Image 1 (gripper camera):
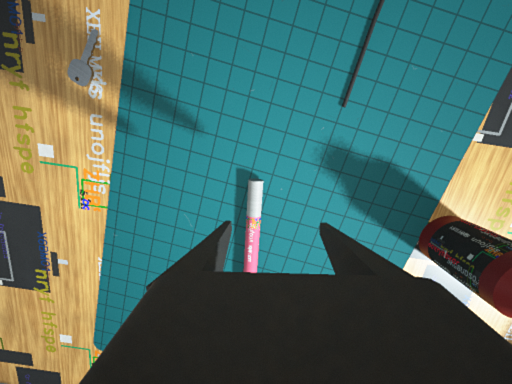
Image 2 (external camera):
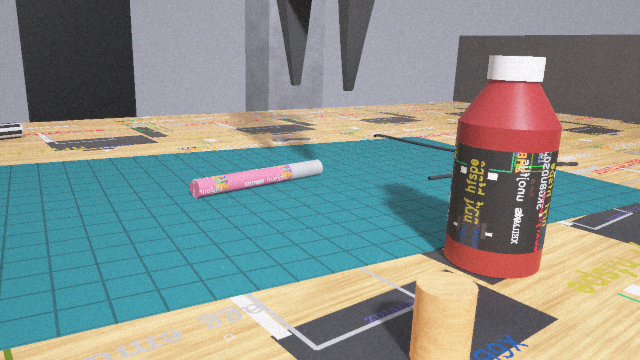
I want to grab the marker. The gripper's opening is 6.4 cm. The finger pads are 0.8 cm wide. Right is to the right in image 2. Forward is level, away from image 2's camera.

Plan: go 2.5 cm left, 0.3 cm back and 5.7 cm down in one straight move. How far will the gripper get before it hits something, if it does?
All the way
